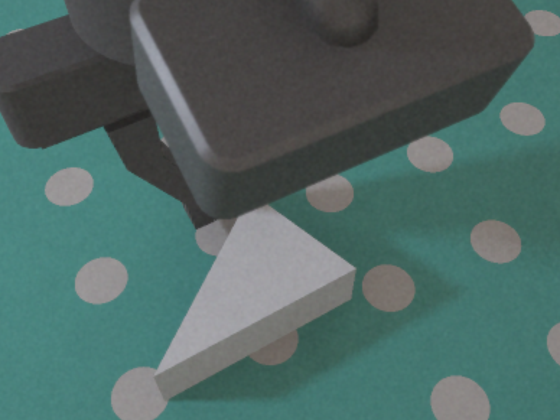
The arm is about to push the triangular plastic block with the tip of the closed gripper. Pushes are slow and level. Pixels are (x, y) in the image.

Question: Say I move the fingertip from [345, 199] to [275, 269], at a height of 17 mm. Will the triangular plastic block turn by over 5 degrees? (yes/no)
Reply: no
